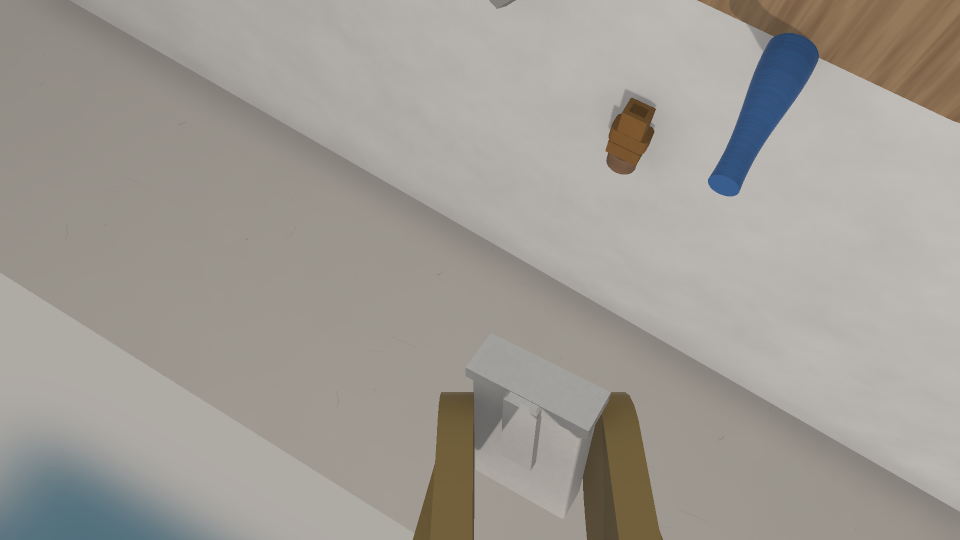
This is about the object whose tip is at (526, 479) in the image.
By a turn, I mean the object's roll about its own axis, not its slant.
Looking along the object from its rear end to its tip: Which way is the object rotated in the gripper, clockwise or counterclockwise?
clockwise
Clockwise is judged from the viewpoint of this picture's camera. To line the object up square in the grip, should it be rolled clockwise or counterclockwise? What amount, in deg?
31° counterclockwise
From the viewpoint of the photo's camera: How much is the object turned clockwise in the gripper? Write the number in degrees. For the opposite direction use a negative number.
31
